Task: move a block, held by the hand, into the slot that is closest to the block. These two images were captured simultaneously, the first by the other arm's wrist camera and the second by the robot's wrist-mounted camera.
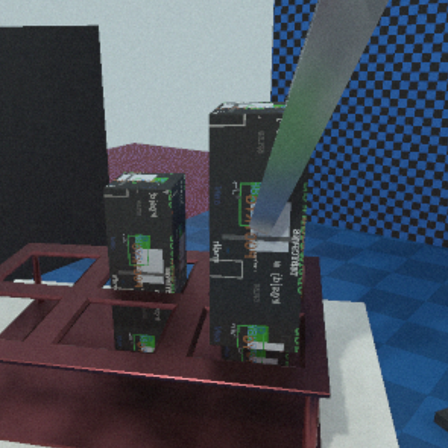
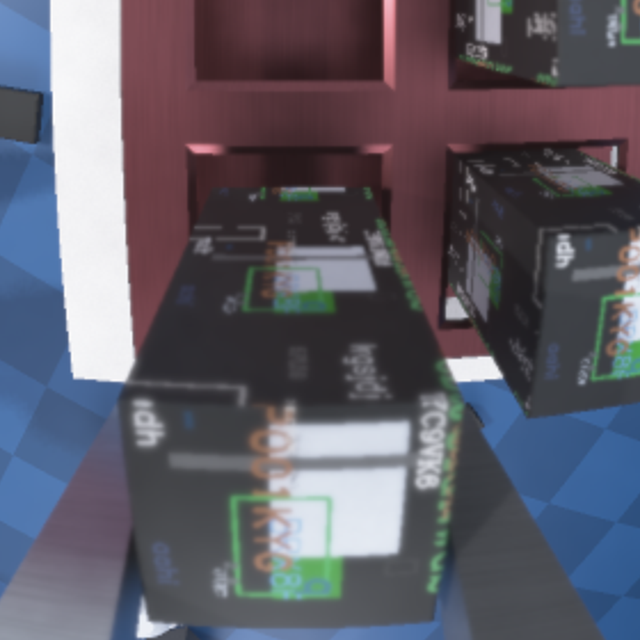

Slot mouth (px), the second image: (289, 244)
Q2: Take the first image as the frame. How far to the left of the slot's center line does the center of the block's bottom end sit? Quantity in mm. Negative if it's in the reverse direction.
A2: -2.8
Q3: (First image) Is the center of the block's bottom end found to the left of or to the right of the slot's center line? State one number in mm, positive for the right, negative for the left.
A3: 2.8
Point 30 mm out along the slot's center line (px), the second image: (289, 295)
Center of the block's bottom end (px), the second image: (290, 260)
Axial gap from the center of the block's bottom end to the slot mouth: 2.7 mm
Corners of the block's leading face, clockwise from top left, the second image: (212, 186), (368, 186), (364, 327), (216, 327)
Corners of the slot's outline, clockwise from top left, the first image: (207, 308), (300, 315), (300, 365), (191, 354)
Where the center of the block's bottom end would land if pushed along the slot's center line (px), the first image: (255, 334)
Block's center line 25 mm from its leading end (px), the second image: (290, 304)
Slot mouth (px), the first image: (249, 334)
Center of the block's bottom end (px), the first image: (256, 328)
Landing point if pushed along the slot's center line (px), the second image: (290, 256)
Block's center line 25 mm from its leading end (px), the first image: (257, 273)
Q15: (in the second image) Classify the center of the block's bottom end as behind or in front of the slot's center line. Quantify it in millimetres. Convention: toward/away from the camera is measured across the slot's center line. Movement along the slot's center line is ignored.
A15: 2.8 mm behind
